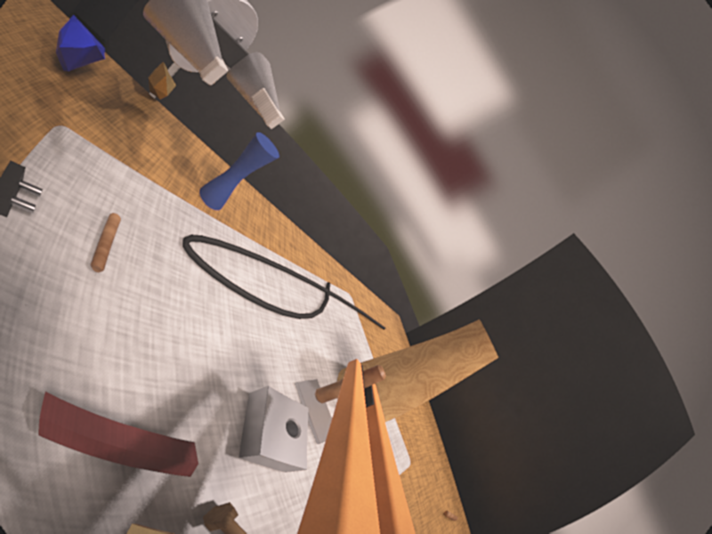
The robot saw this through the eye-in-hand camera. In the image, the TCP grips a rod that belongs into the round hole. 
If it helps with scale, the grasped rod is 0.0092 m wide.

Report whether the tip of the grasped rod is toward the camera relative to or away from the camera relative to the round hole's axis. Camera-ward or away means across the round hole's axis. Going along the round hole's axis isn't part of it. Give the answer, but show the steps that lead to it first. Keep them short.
Leading end at (317, 397), round hole at (293, 428)
Gap along the axis ≈ 29.7 mm
Pushed straight in, it lands at (281, 409)
Its miss has a component of 5.0 px toward the camera
Scale that way ≈ 1.07 px/mm
Offset = 5.0 / 1.07 = 4.7 mm
Answer: Toward

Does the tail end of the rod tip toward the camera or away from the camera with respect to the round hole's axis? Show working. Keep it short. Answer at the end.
If it were straight, the rod would be seen about 54° from end-on
It's seen about 70° from end-on
Its tail end leans 70 - 54 = 16° away from the camera, so its leading end points toward the camera
Answer: Away

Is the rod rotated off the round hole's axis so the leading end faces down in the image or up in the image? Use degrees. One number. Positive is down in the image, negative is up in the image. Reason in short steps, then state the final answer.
Leading end at (317, 397)
30 mm back along its center line: (365, 378)
If it were straight, that would be at (361, 380)
The difference has a component of 0.7 px up in the image
At about 1.84 px/mm, that's 0.7 / 1.84 = 0.4 mm
Its tail end leans asin(0.4 / 30) = 1° that way, so its leading end points down in the image
Answer: 1

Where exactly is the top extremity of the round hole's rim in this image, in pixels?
(290, 419)

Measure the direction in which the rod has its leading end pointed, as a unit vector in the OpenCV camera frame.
[-0.91, 0.42, 0.03]

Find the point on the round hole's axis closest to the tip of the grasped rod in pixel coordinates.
(330, 418)
